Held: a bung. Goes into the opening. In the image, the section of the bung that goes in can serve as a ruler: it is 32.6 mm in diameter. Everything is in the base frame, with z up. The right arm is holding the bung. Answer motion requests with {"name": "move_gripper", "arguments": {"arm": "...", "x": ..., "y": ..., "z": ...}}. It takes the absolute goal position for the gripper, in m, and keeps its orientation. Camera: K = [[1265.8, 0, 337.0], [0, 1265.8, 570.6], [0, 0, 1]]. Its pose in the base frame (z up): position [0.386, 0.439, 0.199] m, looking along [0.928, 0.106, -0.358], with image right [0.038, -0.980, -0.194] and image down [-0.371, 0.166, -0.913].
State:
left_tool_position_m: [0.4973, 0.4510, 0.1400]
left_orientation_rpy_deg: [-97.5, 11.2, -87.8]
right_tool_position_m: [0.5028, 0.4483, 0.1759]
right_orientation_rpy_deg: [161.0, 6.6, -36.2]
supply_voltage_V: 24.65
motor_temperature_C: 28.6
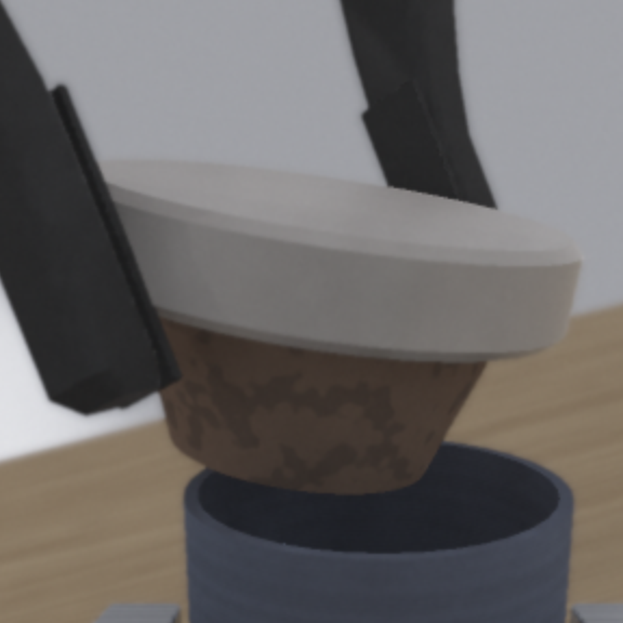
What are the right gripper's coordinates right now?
[0.5028, 0.4483, 0.1759]
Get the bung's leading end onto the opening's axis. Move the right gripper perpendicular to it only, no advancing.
{"name": "move_gripper", "arguments": {"arm": "right", "x": 0.4966, "y": 0.4407, "z": 0.1744}}
